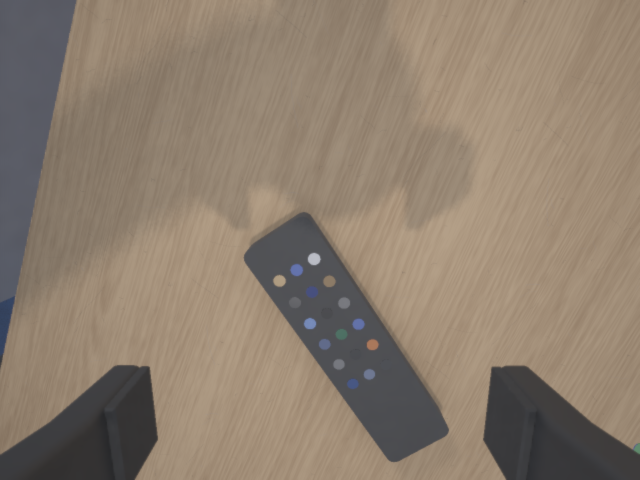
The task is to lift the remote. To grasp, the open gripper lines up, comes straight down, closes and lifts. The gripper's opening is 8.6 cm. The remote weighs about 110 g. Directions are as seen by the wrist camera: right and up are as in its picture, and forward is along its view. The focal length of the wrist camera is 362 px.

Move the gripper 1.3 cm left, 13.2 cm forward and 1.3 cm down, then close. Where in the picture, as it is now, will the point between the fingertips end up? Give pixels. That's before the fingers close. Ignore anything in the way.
(300, 328)

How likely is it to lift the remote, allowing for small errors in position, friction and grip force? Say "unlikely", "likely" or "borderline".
unlikely

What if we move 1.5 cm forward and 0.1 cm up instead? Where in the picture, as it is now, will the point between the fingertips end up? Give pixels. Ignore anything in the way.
(320, 378)

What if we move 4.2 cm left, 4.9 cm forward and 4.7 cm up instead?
(215, 229)

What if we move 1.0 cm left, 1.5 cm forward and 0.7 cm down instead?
(285, 403)

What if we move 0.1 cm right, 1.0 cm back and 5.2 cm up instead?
(323, 196)
